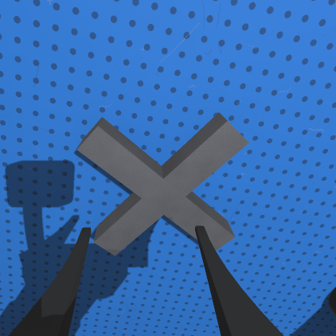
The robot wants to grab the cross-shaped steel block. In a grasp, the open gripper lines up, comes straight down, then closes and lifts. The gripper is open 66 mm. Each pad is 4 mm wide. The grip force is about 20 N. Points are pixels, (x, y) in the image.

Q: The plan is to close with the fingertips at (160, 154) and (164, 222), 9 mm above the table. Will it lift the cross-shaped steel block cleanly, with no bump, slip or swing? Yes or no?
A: Yes
